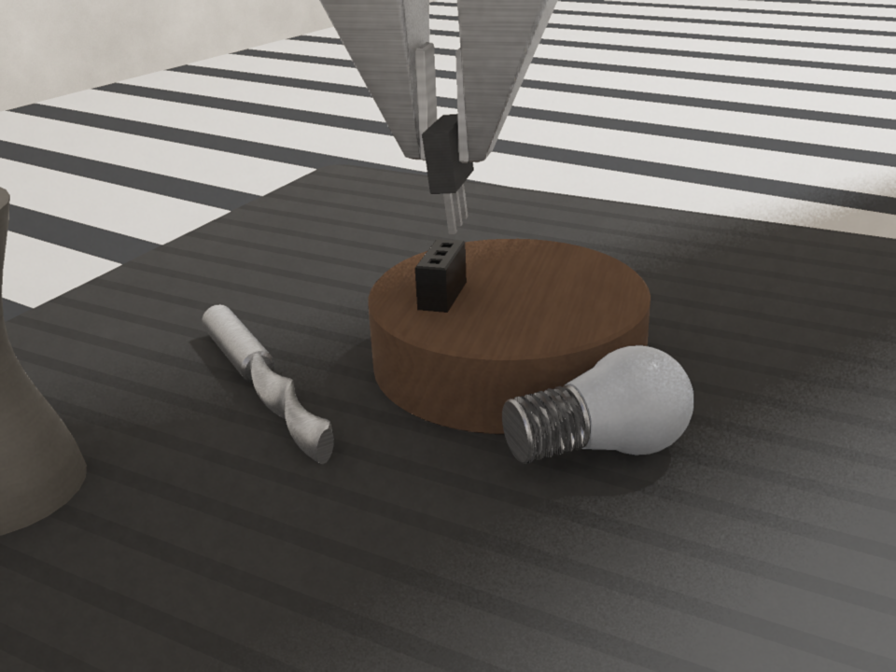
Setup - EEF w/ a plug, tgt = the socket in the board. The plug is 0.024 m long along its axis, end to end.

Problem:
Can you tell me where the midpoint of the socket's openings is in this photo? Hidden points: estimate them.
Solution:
(440, 253)
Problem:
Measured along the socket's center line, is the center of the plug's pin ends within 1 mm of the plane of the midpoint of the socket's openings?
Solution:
no
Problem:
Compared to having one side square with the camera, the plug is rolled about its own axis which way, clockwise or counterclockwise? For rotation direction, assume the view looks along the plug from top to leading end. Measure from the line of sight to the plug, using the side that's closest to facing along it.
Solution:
clockwise
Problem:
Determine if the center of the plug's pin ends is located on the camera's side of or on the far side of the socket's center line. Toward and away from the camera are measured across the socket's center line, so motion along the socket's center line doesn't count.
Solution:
camera's side
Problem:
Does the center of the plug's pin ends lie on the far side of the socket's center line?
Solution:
no
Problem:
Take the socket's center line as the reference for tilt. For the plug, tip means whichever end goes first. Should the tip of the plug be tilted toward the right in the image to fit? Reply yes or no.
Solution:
no
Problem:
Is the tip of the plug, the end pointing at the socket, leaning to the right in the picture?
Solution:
Yes
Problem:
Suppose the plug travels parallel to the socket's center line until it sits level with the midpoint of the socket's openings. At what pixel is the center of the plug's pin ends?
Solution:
(459, 254)
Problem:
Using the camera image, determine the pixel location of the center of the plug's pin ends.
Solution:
(458, 225)
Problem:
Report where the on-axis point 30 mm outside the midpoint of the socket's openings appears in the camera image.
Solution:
(434, 128)
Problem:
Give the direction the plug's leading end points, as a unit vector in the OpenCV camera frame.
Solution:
[0.13, 0.89, 0.44]
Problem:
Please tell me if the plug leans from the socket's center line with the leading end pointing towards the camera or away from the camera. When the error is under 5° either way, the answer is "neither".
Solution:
neither
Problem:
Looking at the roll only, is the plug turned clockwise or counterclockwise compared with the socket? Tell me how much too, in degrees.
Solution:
0.0°
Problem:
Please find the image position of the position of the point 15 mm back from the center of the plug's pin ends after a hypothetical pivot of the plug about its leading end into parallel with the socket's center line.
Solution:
(456, 162)
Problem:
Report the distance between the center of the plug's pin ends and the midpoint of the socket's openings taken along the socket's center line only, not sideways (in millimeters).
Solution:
7.4
